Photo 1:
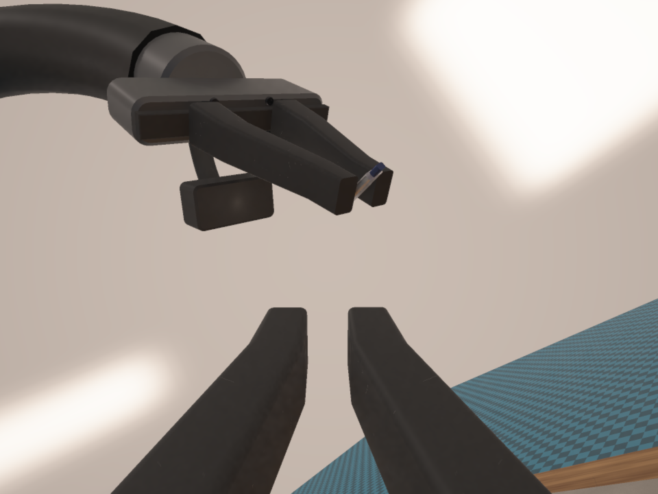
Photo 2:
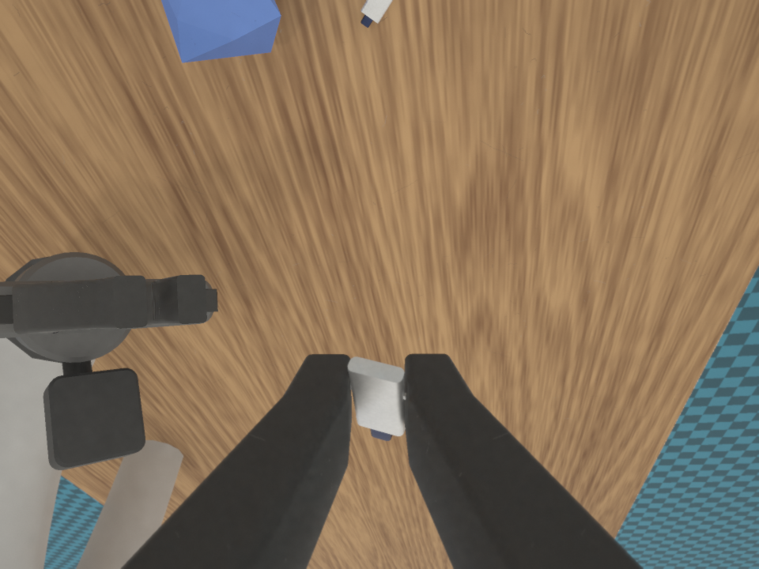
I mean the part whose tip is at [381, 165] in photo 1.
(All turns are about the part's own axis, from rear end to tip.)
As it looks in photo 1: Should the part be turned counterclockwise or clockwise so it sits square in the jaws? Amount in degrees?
clockwise, 18.4°

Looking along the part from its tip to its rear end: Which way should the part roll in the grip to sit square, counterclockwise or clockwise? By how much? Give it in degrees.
clockwise, 18.4°

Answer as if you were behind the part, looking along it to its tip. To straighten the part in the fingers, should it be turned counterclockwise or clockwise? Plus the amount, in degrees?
counterclockwise, 18.4°

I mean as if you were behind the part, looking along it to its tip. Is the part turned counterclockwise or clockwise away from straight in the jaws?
clockwise

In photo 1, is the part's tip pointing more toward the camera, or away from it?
toward
